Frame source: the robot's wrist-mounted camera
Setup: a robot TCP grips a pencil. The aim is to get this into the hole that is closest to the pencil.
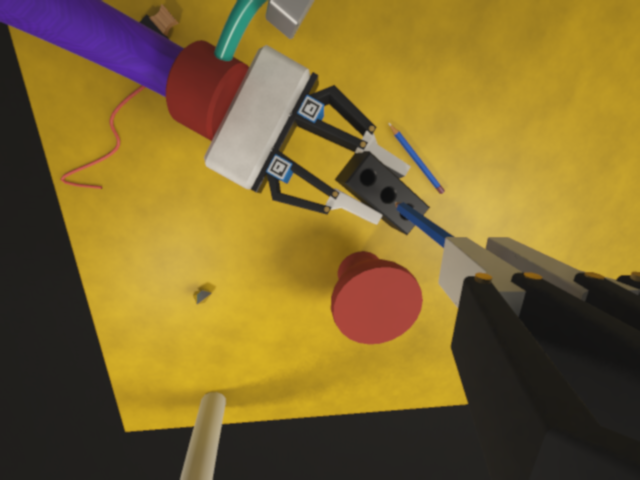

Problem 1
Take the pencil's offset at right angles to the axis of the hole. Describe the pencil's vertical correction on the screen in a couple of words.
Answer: Move it up
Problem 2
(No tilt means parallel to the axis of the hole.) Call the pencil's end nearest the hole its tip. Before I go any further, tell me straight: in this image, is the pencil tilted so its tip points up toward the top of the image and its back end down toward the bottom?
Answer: Yes
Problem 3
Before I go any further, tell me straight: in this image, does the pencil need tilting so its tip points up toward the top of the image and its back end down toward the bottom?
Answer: No
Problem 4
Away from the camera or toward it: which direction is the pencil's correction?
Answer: Toward the camera.
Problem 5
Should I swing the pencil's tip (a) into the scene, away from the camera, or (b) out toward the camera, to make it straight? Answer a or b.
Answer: b
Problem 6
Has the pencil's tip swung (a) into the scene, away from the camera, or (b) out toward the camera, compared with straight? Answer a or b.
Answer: a
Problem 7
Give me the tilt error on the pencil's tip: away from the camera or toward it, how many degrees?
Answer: Away from the camera, 7°
